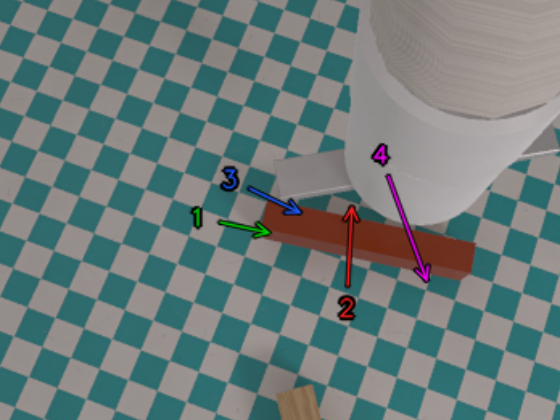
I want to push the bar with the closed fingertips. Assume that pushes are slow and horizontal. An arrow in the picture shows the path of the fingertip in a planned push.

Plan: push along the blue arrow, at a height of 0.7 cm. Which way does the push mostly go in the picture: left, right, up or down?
right

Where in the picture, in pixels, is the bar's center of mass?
(366, 240)

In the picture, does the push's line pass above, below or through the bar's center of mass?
Through it

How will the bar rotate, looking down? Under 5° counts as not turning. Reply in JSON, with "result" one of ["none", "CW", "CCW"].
{"result": "none"}
